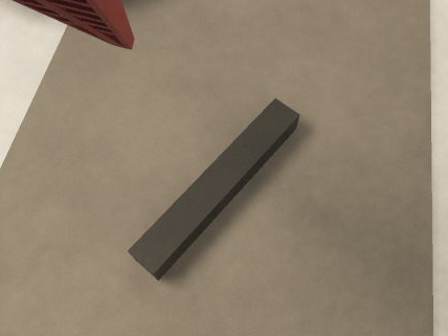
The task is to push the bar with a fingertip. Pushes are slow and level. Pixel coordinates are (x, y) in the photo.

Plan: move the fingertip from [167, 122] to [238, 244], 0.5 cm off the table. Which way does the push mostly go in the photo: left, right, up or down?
down

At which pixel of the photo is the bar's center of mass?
[220, 183]

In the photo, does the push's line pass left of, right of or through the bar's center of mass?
Left of it

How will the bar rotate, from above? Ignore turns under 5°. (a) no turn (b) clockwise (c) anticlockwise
c
